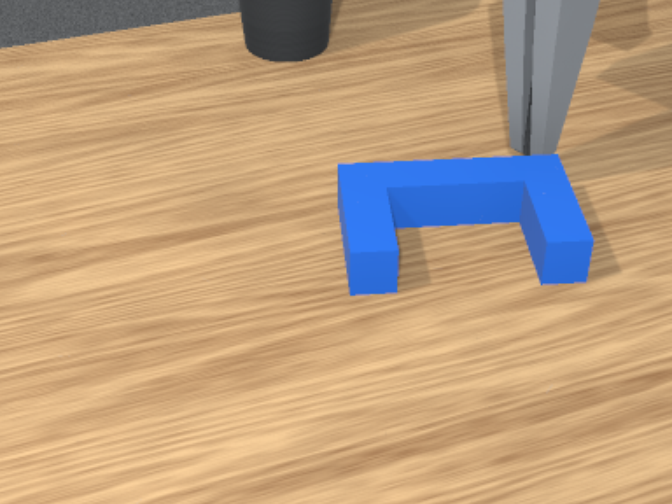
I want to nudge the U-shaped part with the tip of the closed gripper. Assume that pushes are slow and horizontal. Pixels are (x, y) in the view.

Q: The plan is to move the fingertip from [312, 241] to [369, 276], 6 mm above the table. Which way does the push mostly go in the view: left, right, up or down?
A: right

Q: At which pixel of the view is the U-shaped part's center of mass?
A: [456, 211]

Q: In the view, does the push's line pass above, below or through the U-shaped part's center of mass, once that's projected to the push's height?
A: Below it

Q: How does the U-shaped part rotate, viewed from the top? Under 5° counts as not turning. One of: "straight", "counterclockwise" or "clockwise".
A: counterclockwise
